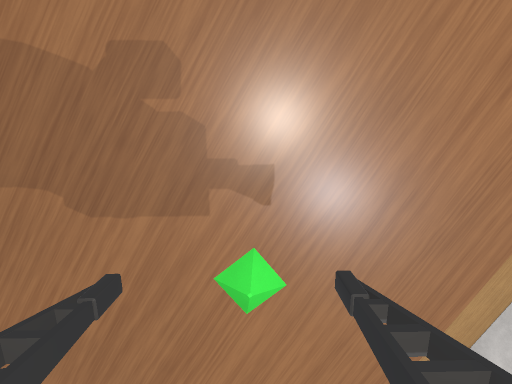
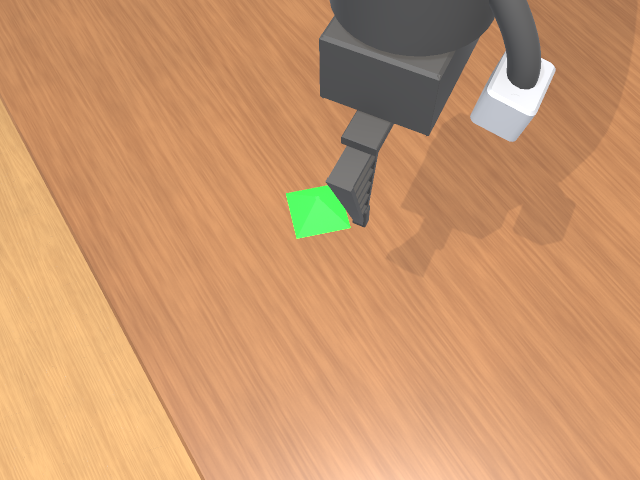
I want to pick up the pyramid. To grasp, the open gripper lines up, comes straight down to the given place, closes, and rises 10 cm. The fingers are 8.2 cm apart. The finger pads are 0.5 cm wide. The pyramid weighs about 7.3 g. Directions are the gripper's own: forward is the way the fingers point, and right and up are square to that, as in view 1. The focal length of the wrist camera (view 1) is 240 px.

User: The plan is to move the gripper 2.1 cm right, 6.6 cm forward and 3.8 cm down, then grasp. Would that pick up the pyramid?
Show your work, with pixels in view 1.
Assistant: Open fingertips: [211, 277] and [329, 275]
Their height above the table: 0.7 cm
Way in: clear.
The fingers overlap it by 0.6 cm from their tips.
They meet a corner or a slope.
That's too steep for friction to hold.
Answer: No

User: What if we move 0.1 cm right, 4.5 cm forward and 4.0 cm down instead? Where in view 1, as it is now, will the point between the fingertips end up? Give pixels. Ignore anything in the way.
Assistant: [240, 298]

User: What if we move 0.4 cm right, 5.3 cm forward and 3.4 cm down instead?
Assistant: [245, 282]

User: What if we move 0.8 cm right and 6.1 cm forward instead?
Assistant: [250, 227]

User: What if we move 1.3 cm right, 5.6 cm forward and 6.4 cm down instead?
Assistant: [259, 320]
